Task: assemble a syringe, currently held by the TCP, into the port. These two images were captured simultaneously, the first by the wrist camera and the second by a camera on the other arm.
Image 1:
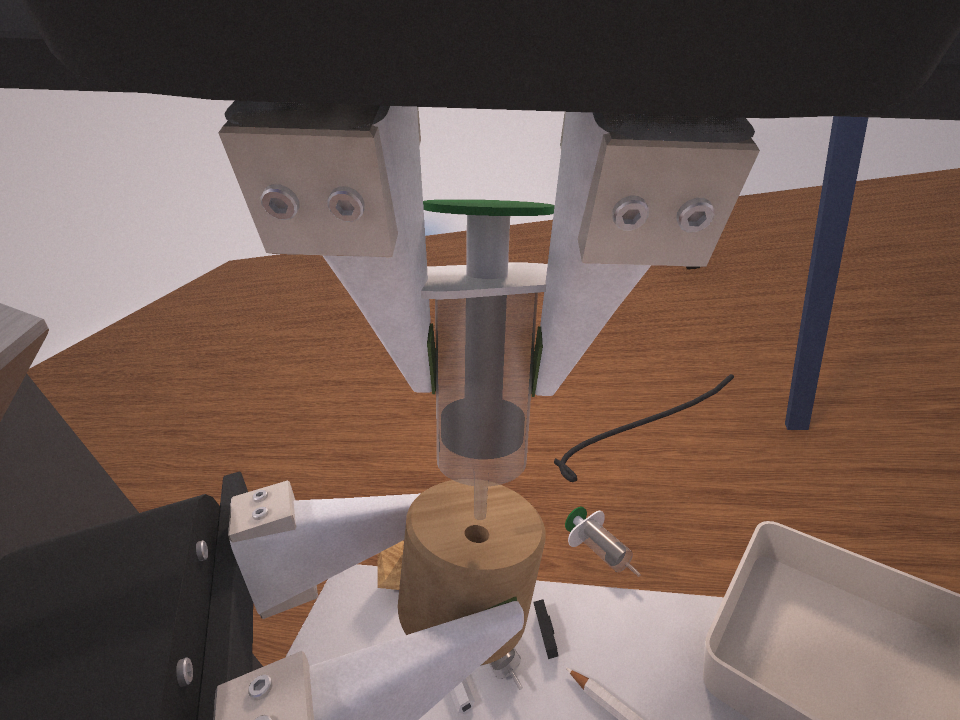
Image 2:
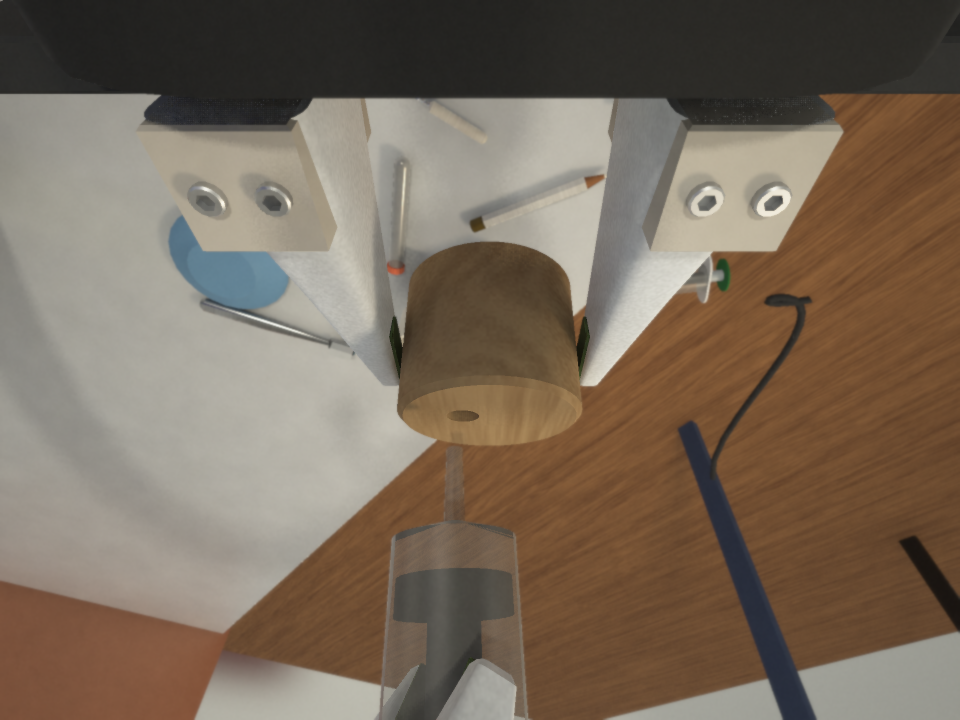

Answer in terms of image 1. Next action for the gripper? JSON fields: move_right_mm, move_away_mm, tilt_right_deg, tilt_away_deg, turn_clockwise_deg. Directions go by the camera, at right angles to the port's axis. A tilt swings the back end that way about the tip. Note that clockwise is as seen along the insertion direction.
{"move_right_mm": -0.1, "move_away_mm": 1.7, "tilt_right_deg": 6, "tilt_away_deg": 1, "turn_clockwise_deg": 0}
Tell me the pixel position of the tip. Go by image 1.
[480, 516]
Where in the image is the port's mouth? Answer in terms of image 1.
[476, 533]
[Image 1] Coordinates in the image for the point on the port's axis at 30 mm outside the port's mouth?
[492, 439]
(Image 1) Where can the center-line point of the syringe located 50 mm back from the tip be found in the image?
[485, 339]
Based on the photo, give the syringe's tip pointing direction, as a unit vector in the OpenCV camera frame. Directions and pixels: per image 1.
[-0.03, 0.93, 0.35]
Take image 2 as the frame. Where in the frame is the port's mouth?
[462, 416]
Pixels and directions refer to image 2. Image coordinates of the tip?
[454, 448]
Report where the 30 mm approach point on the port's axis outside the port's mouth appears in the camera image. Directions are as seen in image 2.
[458, 569]
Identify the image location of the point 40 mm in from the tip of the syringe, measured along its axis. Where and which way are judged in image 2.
[454, 685]
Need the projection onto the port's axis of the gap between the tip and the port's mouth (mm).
7.4 mm
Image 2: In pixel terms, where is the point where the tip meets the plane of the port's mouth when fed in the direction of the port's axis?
[455, 414]
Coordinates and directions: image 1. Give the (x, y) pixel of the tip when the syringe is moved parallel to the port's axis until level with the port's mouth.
[476, 538]
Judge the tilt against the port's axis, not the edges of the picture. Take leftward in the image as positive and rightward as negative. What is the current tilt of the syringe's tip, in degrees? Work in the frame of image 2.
2°
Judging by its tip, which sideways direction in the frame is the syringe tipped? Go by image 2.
Left
